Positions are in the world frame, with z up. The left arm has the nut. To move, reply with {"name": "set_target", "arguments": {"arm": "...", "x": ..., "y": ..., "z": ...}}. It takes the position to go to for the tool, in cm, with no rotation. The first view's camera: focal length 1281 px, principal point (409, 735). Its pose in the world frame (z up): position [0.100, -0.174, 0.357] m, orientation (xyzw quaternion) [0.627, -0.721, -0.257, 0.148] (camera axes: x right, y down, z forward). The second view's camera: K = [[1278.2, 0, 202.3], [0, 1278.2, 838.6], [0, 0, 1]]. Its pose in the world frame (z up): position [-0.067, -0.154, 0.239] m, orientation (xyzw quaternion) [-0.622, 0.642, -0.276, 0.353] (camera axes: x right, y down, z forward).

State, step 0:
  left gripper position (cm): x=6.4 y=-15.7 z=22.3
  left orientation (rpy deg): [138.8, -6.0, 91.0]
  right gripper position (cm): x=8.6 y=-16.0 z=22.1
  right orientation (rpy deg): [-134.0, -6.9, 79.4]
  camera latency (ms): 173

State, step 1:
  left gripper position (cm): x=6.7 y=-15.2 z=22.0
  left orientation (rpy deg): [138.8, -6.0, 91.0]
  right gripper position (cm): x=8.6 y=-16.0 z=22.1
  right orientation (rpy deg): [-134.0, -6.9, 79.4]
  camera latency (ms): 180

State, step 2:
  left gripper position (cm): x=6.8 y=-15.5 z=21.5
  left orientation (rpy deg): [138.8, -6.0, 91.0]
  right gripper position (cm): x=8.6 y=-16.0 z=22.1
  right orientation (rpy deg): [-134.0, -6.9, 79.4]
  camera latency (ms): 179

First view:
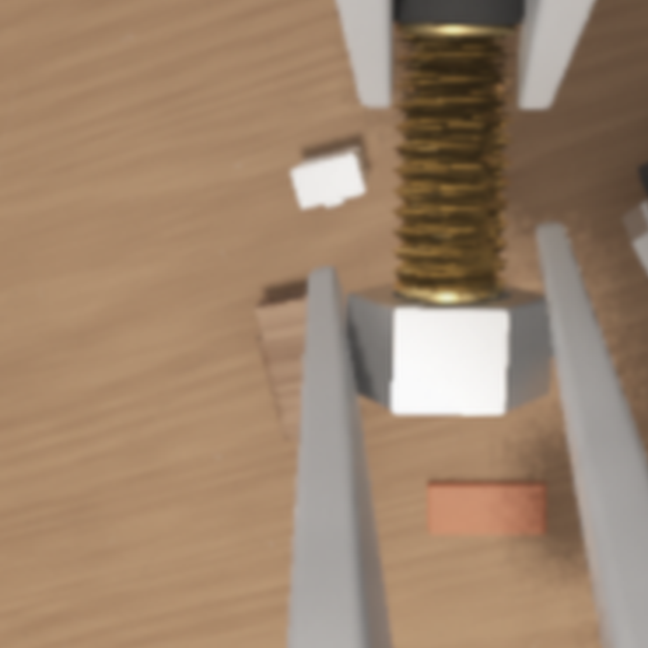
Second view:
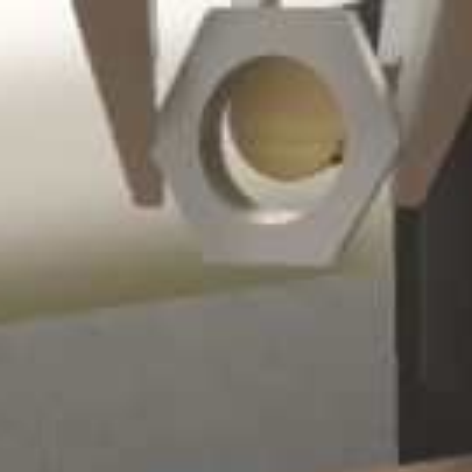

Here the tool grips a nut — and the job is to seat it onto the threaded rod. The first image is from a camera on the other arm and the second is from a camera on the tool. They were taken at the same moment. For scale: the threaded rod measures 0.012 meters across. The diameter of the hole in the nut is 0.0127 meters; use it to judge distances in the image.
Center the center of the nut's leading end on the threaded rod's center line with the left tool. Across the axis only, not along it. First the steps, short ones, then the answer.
Now at x=6.8 y=-15.5 z=21.5
Move by x=0.0 y=0.0 z=0.2
x: 6.8 + 0.0 = 6.8
y: -15.5 + 0.0 = -15.5
z: 21.5 + 0.2 = 21.7
So: {"name": "set_target", "arguments": {"arm": "left", "x": 6.8, "y": -15.5, "z": 21.7}}

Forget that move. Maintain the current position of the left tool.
{"name": "set_target", "arguments": {"arm": "left", "x": 6.8, "y": -15.5, "z": 21.5}}
